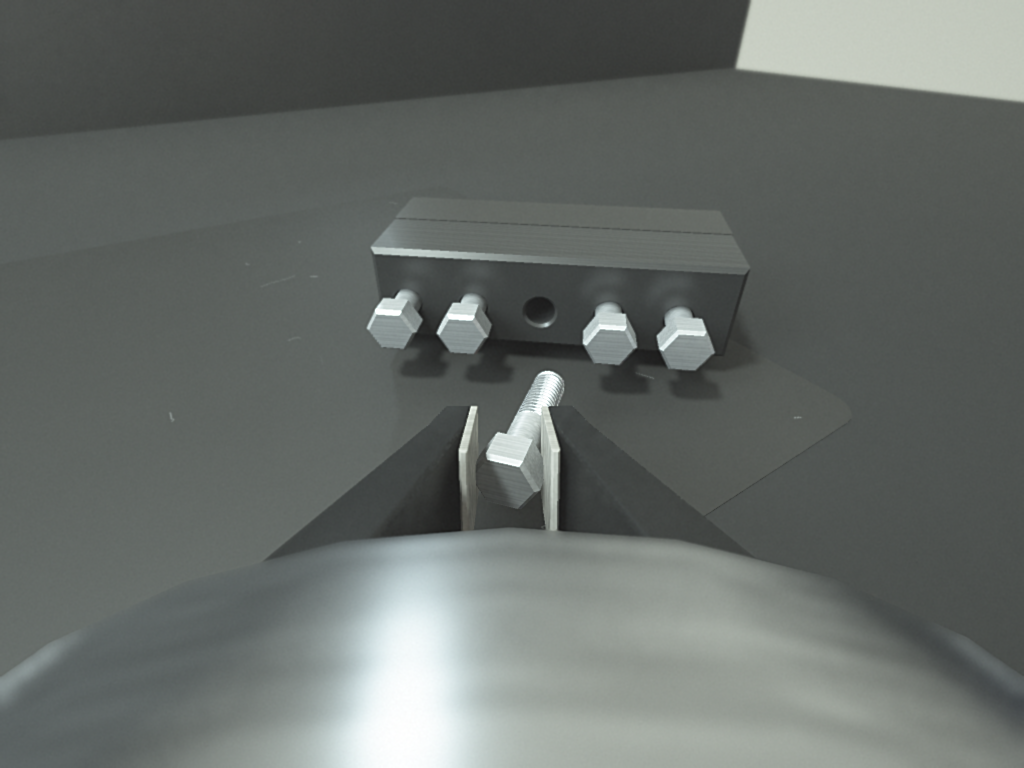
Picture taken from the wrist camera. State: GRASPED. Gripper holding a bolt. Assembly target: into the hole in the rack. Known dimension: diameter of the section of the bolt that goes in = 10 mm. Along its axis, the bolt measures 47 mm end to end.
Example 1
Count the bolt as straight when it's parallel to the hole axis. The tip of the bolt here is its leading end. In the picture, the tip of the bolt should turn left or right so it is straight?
left
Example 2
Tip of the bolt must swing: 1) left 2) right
1
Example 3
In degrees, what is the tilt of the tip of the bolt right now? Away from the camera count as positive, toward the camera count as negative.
+4°
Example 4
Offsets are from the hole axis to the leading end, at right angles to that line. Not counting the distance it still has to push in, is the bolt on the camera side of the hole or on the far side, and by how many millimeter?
On the far side, 1.9 mm.
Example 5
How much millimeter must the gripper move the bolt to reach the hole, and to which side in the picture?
6.9 mm to the left
